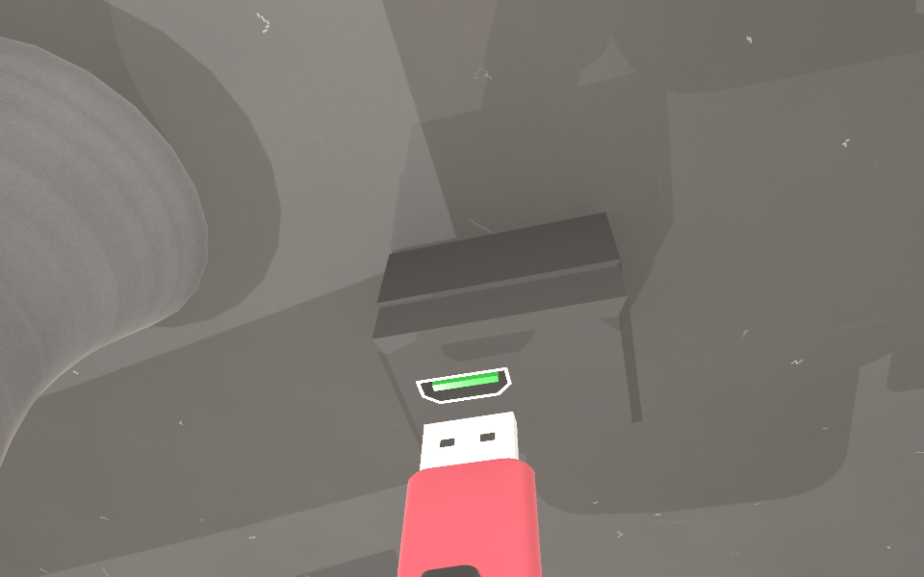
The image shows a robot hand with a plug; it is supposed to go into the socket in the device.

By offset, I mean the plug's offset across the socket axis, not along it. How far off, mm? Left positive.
-1.3 mm
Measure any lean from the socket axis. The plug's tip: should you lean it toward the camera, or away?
away
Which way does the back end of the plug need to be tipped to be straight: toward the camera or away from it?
The back end needs to be tipped toward the camera.
